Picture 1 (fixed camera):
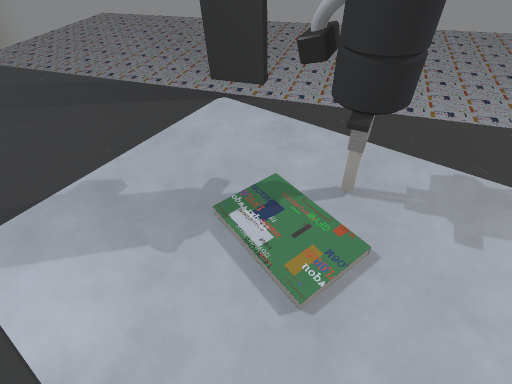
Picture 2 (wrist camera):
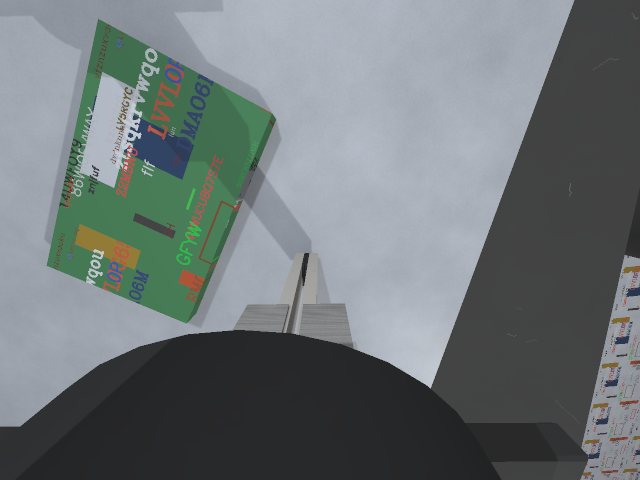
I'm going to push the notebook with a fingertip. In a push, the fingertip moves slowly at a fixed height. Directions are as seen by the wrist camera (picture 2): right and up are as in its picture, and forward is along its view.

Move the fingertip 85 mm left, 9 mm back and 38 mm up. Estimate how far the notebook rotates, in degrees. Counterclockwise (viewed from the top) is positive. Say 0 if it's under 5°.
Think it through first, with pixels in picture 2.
The push goes from (307, 262) to (170, 203).
In picture 2, it goes mostly left.
The center of mass is at (157, 195).
The push's line passes through the center of mass.
Pushing left, through the center of mass, slides it with almost no turn.
Answer: 0
